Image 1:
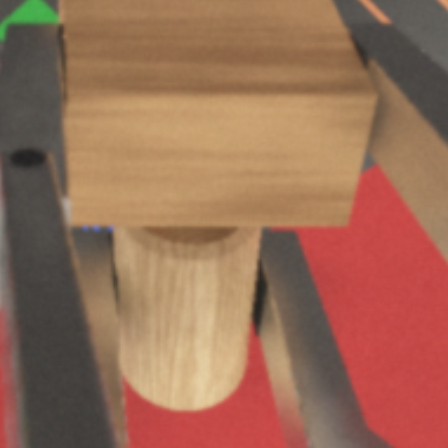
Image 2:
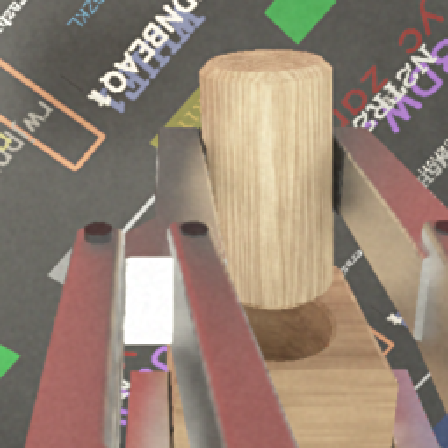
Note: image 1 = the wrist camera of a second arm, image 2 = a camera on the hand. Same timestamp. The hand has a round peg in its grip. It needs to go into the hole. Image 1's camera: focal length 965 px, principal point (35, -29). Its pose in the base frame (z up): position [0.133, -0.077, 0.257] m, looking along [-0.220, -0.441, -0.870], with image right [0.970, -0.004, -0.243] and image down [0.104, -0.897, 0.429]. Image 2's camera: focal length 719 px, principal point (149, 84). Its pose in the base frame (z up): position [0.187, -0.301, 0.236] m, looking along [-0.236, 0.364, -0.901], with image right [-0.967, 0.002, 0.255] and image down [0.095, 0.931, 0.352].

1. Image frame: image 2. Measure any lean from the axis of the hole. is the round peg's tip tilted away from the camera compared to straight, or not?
no
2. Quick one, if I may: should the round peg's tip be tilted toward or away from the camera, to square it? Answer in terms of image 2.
Away
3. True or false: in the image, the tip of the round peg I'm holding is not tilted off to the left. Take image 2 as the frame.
True
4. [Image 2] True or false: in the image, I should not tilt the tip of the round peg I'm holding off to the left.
False
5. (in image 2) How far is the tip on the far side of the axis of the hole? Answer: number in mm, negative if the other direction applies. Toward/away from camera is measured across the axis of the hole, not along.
-1
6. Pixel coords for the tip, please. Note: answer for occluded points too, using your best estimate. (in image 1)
(187, 193)
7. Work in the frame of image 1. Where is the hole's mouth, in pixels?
(190, 151)
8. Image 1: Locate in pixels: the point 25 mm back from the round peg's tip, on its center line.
(183, 276)
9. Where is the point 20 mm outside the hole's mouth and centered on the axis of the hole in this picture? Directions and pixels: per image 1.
(182, 228)
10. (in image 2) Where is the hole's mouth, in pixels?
(268, 318)
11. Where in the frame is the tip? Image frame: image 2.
(270, 281)
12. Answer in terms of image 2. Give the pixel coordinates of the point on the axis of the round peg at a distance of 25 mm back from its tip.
(267, 180)
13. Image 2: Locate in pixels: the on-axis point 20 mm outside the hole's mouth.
(272, 242)
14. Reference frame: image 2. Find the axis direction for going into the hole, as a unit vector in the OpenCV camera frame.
[0.00, 0.96, 0.28]
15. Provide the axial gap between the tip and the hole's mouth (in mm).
10
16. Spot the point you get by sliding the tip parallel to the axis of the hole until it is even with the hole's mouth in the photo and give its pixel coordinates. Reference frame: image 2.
(268, 319)
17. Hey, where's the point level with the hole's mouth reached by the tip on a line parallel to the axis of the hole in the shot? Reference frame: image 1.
(192, 153)
